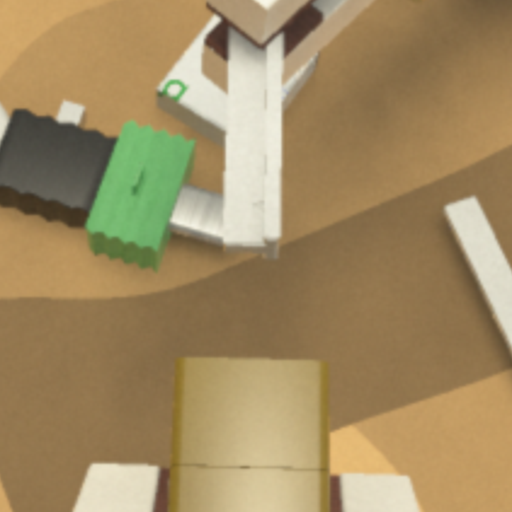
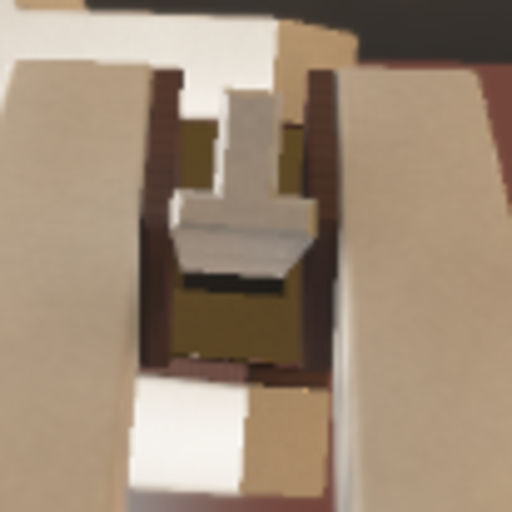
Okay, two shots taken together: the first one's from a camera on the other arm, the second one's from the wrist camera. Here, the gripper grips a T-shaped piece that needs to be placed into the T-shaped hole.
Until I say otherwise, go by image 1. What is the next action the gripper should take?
It's lined up and straight, so push it straight in.

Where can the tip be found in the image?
(250, 249)

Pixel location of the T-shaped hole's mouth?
(250, 379)

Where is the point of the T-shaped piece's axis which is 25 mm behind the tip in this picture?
(254, 77)

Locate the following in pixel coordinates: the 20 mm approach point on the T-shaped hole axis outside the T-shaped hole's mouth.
(254, 228)

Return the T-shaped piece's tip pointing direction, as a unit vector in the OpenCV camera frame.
[-0.03, 0.93, -0.36]

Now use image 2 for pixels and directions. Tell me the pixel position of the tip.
(236, 223)

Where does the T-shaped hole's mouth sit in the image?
(236, 240)

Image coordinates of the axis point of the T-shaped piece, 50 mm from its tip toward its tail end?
(246, 166)

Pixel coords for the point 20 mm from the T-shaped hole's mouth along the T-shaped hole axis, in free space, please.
(238, 226)

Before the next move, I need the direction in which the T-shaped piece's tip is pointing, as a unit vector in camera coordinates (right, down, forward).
[-0.04, 0.28, 0.96]

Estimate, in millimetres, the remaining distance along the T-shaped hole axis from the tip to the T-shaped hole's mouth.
17.0 mm

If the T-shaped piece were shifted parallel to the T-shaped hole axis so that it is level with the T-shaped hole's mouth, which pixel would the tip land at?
(235, 235)

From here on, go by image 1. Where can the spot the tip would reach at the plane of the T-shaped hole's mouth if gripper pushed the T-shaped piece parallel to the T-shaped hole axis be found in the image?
(247, 379)

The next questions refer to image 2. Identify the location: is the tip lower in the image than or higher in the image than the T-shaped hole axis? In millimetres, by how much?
Higher, 0.4 mm
